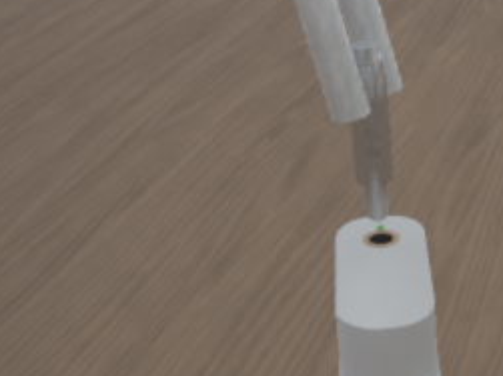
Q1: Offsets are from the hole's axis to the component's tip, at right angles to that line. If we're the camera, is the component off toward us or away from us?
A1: away from us
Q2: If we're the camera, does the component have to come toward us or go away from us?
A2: toward us
